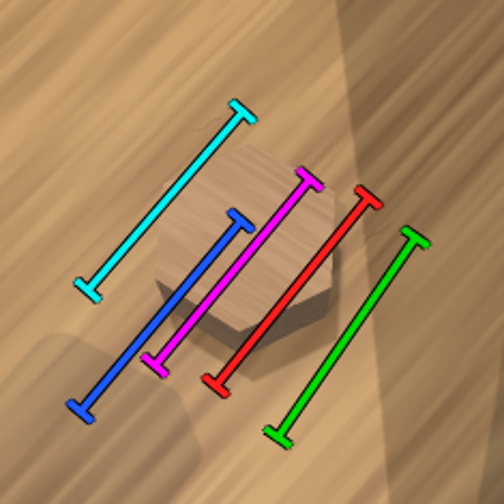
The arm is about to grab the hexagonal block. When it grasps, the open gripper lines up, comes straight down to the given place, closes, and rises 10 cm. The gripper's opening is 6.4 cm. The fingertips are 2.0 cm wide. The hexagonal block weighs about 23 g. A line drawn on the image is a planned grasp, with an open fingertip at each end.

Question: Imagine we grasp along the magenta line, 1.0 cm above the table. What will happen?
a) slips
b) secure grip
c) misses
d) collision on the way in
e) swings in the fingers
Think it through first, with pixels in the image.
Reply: Open fingertips: (154, 365) and (309, 179)
Way in: clear.
The fingers overlap it by 1.4 cm from their tips.
Width at the pads: 4.2 cm
Once gripped, the pads press on it head-on.
Weight: about 23 g
Center of mass: (247, 253), 0.0 cm horizontally from the middle of where it's gripped
The pads can hold that.
Answer: b
